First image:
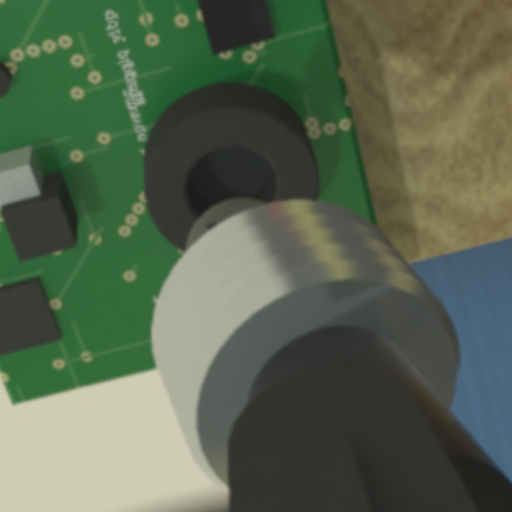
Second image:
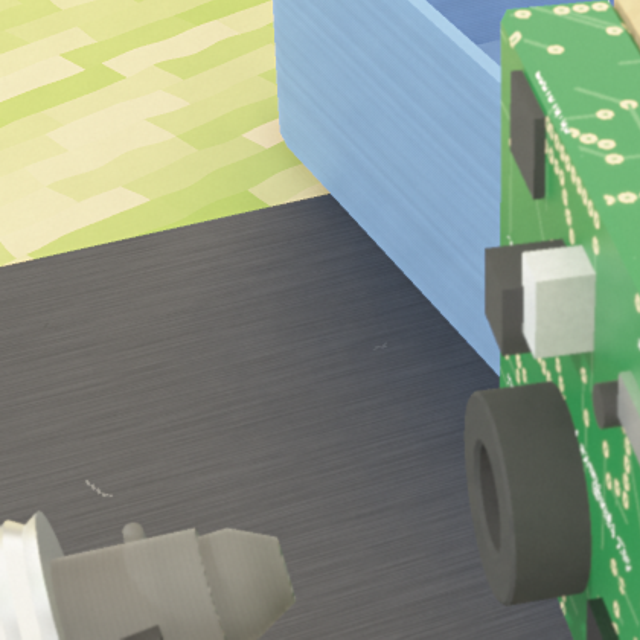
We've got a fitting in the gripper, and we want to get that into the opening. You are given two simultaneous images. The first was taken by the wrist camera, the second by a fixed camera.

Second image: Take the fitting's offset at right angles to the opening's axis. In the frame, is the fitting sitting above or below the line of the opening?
Below
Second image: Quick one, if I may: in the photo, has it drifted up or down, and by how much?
Down, 4 mm
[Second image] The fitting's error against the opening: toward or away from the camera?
Toward
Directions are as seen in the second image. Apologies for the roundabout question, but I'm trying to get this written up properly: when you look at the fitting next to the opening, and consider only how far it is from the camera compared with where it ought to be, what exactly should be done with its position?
Move it farther from the camera
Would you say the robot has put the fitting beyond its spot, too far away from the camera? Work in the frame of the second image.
No
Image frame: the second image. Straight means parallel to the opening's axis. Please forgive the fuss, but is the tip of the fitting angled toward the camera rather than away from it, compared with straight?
Yes
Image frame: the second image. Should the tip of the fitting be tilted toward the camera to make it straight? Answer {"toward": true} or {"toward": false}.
{"toward": false}
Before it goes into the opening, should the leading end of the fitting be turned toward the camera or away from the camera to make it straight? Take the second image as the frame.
away
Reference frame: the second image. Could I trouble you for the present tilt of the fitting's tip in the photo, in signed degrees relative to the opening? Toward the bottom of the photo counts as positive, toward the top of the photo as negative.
-8.6°
